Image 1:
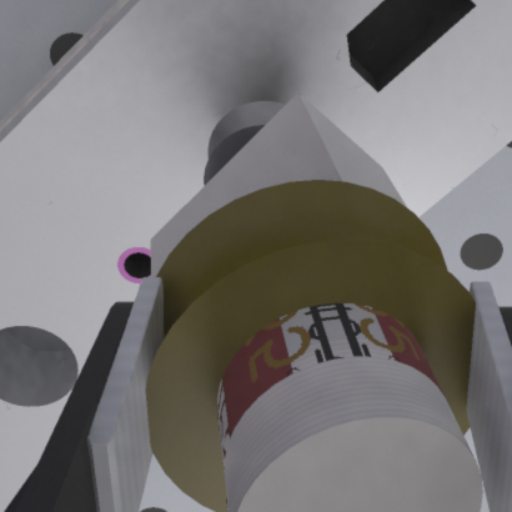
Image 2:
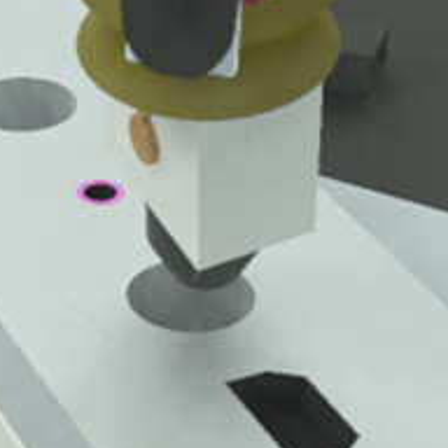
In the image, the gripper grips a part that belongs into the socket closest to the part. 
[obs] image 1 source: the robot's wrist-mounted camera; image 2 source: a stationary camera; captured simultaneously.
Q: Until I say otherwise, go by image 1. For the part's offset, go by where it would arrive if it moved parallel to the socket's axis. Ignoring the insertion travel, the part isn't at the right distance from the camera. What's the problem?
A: It's too close to the camera.
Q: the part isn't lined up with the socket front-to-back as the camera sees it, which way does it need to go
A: back, away from the camera
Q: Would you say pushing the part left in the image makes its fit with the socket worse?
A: Yes
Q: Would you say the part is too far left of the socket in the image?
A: Yes
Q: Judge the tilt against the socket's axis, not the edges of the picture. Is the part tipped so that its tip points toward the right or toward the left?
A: Its tip points toward the left.
